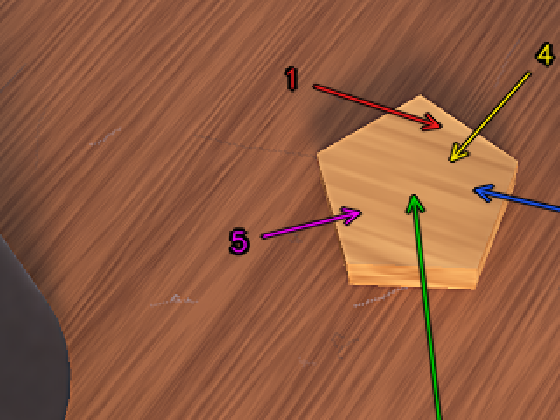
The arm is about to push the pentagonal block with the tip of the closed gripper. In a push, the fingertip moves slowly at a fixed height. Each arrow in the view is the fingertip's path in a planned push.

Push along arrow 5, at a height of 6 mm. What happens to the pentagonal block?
It slides along with almost no turn.
